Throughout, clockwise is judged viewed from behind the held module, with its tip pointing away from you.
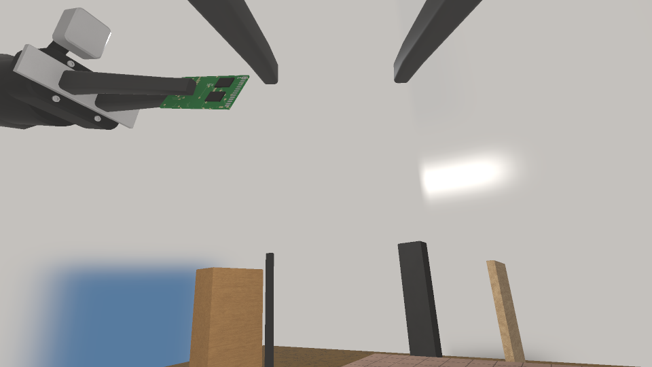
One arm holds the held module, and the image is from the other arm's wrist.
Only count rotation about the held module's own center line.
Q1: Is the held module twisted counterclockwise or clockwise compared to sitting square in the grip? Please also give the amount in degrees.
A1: Counterclockwise, 18 degrees
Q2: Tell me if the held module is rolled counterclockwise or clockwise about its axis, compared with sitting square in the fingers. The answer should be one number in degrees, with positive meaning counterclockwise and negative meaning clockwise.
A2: +18
